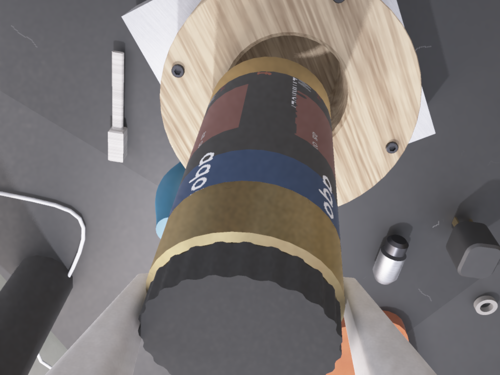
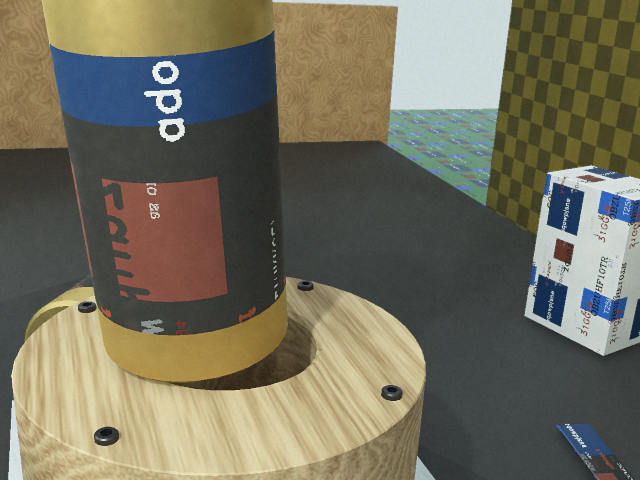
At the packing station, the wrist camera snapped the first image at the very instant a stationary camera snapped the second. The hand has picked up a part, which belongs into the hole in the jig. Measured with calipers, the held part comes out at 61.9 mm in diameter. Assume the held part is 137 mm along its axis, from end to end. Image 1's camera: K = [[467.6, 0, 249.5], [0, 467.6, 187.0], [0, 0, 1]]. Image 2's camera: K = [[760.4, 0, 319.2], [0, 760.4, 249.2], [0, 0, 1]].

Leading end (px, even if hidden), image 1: (269,112)
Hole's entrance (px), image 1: (287,98)
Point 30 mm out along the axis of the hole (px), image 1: (288,121)
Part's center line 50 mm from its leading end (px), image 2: (182,195)
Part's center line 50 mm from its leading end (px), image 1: (262,168)
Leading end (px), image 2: (197,331)
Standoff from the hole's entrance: 5.4 mm
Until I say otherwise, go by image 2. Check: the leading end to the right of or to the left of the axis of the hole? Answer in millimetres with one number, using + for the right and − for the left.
-10.0
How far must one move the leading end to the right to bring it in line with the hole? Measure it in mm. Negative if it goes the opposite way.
10.0
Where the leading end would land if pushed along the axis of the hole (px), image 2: (197,345)
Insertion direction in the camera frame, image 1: [0.04, -0.52, 0.86]
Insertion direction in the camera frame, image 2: [-0.05, 0.93, 0.35]
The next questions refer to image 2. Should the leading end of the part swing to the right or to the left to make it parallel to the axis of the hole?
Left
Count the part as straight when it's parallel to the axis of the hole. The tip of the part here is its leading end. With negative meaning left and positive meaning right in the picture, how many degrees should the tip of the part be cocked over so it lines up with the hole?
-4.6°
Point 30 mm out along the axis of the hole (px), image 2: (226,260)
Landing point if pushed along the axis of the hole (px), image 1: (269,108)
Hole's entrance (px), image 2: (226,339)
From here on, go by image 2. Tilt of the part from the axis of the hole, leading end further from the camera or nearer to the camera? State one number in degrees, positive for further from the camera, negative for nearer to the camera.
5.9
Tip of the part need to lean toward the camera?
Yes
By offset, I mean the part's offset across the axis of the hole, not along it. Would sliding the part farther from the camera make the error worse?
No
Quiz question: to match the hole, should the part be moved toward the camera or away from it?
Away from it
